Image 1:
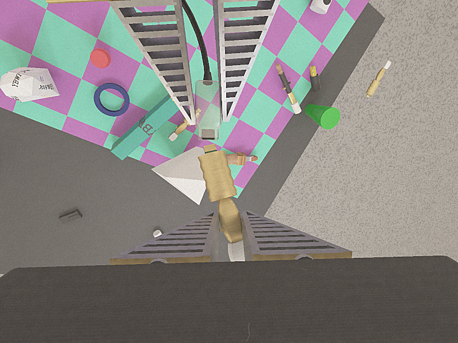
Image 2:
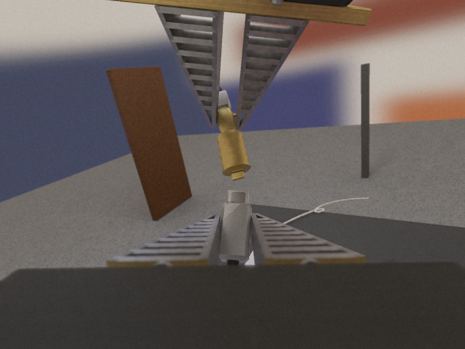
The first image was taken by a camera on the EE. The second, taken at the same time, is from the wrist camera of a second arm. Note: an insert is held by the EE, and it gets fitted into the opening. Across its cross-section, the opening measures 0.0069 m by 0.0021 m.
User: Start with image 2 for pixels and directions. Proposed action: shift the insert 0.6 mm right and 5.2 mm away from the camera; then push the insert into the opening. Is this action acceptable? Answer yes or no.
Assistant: No. Tilt the insert's tail end 15 degrees right and 2 degrees toward the camera, pivoting on its tip. Turn it 5 degrees counterclockwise, as seen from its tail end. Then make that move, and slide it straight in.
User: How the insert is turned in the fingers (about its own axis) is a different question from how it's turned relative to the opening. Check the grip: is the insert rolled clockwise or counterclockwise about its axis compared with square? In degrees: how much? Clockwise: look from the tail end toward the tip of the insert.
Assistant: Can't tell exactly from this view: probably between 44 degrees clockwise and 8 degrees clockwise. A closer look or another angle would help.
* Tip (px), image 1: (209, 145)
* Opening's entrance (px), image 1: (208, 138)
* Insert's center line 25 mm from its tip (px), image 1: (222, 193)
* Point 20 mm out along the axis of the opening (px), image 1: (208, 176)
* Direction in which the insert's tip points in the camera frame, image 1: [-0.28, -0.95, 0.15]
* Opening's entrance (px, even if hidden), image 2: (238, 192)
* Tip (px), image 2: (238, 178)
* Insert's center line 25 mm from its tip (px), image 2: (230, 139)
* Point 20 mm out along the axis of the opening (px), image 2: (241, 158)
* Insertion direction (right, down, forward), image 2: [-0.08, 0.86, -0.51]
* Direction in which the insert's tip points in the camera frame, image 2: [0.17, 0.83, -0.53]
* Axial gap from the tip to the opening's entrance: 5.0 mm
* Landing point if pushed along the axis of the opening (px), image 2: (237, 188)
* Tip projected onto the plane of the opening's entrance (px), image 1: (208, 135)
